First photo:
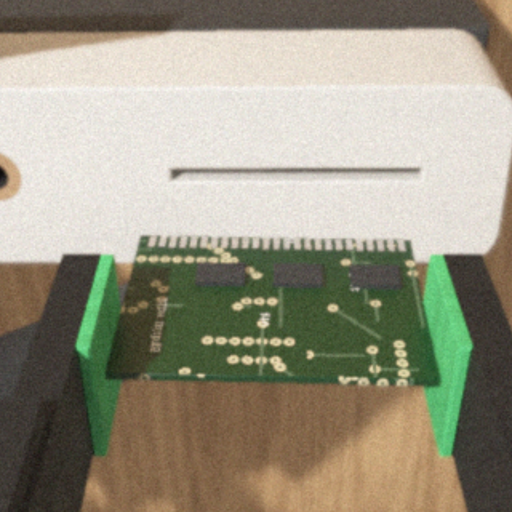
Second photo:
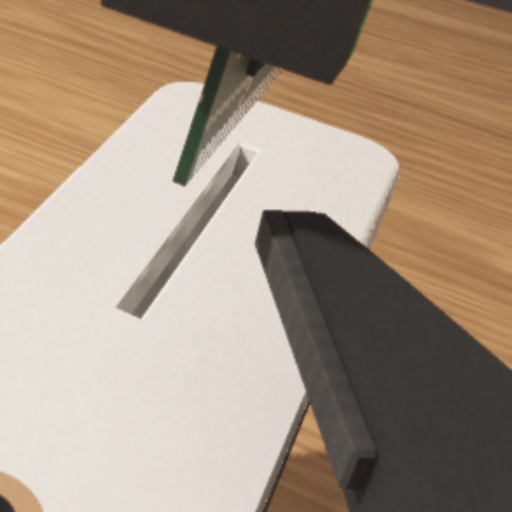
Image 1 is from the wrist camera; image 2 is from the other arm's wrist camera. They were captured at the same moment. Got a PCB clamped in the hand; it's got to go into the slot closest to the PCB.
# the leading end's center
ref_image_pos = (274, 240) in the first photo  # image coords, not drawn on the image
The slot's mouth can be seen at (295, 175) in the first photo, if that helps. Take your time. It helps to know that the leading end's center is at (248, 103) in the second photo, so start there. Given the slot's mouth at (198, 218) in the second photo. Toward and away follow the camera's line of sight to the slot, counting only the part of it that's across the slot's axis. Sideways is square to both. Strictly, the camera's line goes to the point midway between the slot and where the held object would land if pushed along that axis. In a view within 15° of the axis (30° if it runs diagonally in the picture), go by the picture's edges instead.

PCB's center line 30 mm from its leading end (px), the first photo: (272, 342)
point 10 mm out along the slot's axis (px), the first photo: (296, 198)
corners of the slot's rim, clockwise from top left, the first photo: (170, 169), (422, 169), (421, 181), (171, 181)
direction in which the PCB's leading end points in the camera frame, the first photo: [0.03, -0.58, 0.81]
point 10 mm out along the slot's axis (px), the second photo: (215, 160)
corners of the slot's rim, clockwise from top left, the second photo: (241, 143), (258, 150), (141, 316), (120, 307)
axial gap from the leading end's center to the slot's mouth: 22 mm
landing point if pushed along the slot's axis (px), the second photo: (207, 238)
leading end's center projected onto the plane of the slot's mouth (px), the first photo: (276, 186)
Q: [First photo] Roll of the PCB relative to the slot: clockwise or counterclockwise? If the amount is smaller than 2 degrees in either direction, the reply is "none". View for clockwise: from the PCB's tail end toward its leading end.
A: none
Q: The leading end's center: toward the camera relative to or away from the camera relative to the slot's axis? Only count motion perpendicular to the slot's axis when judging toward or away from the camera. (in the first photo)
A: away
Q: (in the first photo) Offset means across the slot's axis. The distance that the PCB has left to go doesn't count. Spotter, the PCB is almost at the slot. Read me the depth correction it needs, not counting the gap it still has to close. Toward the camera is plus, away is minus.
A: +3 mm
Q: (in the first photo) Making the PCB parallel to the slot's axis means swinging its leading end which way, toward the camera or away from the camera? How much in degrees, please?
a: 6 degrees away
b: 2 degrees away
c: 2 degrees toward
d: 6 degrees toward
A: b
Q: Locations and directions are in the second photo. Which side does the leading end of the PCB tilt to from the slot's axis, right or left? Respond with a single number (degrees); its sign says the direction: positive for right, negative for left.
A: -2
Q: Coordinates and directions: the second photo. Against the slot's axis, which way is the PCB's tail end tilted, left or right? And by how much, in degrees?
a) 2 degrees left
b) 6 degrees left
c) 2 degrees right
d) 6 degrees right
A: c
